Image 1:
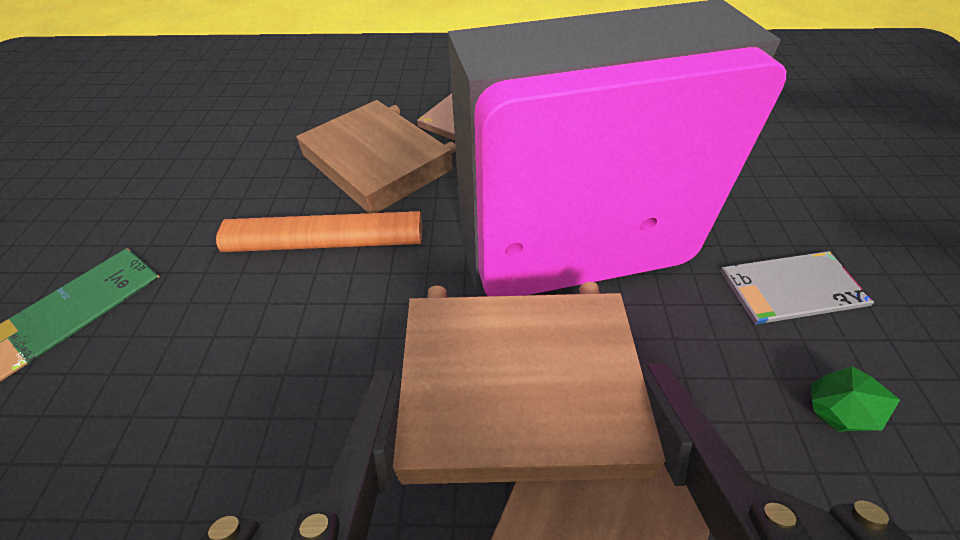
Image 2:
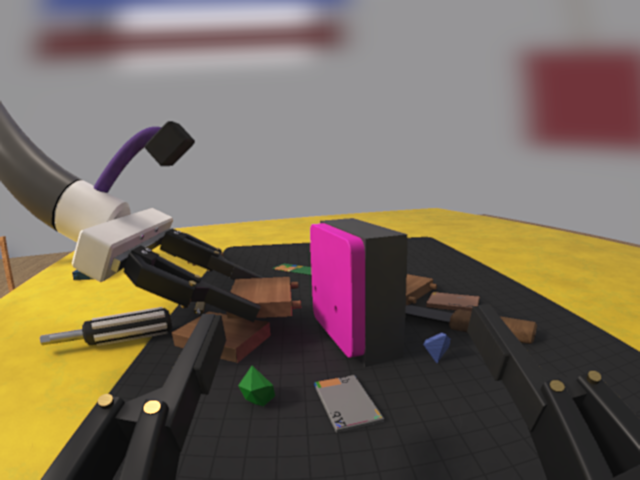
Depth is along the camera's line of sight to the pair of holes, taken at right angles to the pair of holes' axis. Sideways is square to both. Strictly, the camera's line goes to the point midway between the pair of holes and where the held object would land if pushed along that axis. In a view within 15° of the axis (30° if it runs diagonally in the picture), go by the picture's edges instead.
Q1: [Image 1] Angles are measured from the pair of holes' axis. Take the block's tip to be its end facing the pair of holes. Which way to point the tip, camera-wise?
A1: Toward the camera.

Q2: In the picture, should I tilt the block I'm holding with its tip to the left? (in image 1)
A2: Yes

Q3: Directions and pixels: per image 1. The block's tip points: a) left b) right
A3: b

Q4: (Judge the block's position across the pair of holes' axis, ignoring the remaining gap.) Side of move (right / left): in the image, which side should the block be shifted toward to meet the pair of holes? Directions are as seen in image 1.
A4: Right

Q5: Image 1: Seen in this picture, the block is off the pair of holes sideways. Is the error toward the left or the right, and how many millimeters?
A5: Toward the left, 27.1 mm

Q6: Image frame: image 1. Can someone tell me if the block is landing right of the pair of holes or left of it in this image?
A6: It's landing left of it.
